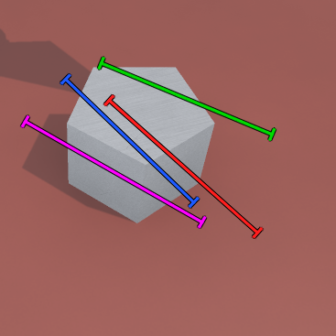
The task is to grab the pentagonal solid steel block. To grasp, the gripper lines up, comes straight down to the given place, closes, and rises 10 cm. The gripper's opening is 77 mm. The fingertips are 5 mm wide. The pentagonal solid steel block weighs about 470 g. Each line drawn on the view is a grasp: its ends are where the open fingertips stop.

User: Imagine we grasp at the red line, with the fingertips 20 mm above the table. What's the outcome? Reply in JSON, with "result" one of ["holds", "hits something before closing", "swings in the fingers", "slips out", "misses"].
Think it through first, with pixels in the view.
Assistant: Open fingertips: (109, 100) and (257, 232)
Way in: a finger hits the pentagonal solid steel block at (104, 75).
Answer: {"result": "hits something before closing"}
